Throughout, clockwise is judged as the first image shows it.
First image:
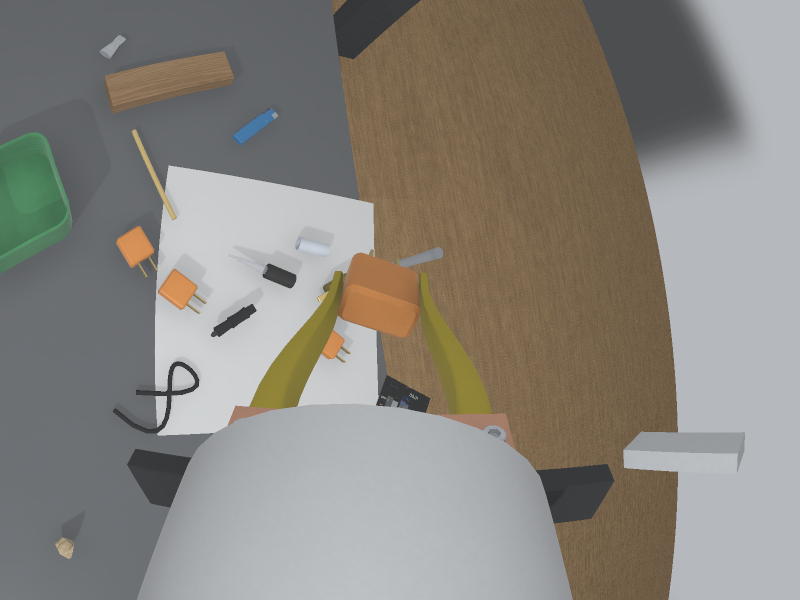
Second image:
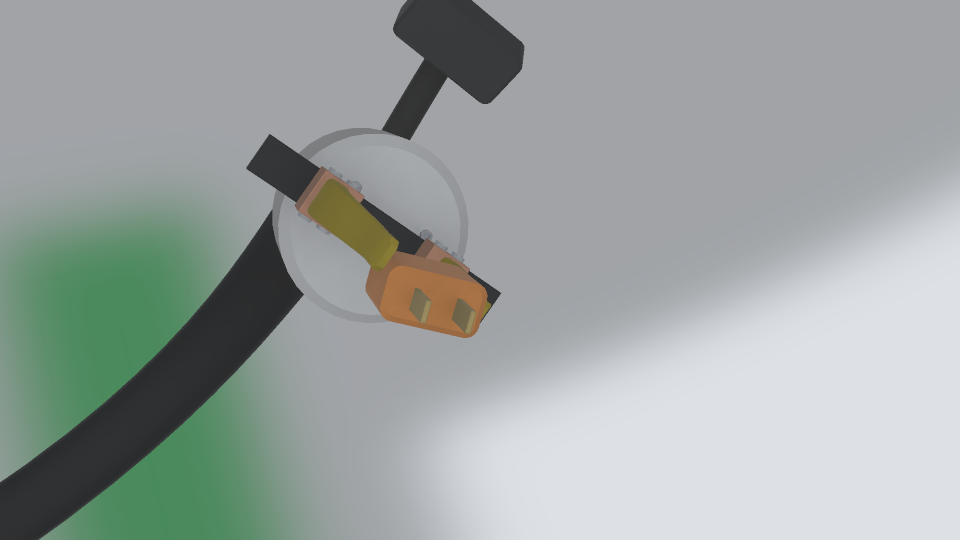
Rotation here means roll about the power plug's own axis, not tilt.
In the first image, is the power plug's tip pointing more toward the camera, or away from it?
Away
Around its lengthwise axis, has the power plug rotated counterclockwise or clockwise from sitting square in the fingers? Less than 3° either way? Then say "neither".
Clockwise
